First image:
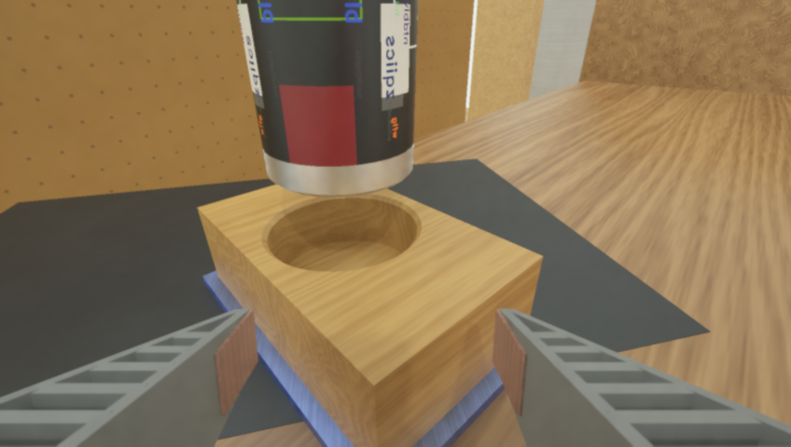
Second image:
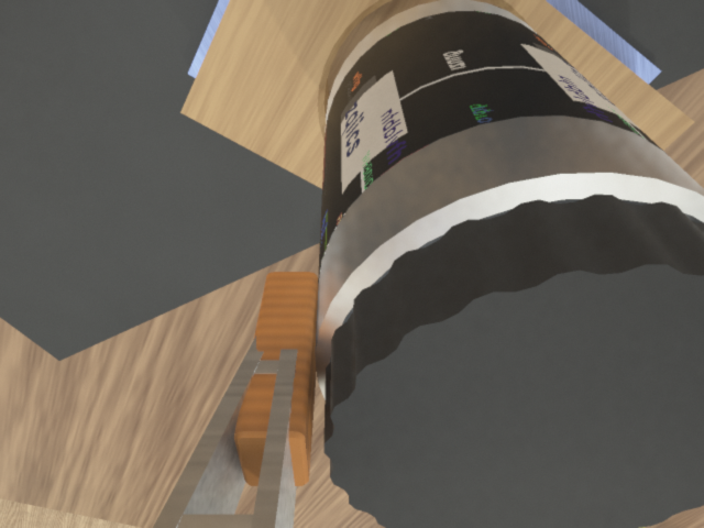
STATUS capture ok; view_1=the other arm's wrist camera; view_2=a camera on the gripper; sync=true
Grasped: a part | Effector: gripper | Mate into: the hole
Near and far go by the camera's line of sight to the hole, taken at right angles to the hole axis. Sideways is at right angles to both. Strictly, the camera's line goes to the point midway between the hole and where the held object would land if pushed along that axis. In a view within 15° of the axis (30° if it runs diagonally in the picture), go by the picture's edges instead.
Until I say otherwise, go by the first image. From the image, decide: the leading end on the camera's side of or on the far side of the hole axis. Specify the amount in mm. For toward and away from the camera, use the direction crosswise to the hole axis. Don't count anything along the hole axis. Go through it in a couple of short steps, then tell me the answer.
The first image: leading end at (341, 168), hole at (343, 225)
The second image: leading end at (440, 123), hole at (430, 109)
Let g be the gap along the axis, d the offset away from the first image's camera, and s the offset to the right in the first image
s ≈ 1.6 mm
In the first image it looks 25.0 mm out along the axis: 0.88 g + 0.48 d = 25.0
In the second image it looks 4.6 mm out along the axis: 0.39 g - 0.92 d - 0.05 s = 4.6
Solving: g = 25.3 mm, d = 5.6 mm
Answer: 5.6 mm to the far side

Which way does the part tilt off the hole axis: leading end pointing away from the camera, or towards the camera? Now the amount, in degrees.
1° away
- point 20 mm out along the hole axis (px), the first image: (339, 185)
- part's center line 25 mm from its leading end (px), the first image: (337, 111)
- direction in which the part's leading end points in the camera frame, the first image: [0.00, 0.87, 0.49]
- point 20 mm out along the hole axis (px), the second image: (438, 135)
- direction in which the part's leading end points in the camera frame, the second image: [-0.02, -0.63, 0.78]
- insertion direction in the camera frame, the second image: [0.00, -0.62, 0.78]
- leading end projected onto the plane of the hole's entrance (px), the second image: (429, 90)
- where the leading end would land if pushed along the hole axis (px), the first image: (346, 218)

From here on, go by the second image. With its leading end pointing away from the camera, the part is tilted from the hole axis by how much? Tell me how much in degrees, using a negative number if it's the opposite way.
-1

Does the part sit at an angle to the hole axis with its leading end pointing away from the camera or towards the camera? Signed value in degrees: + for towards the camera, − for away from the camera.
1
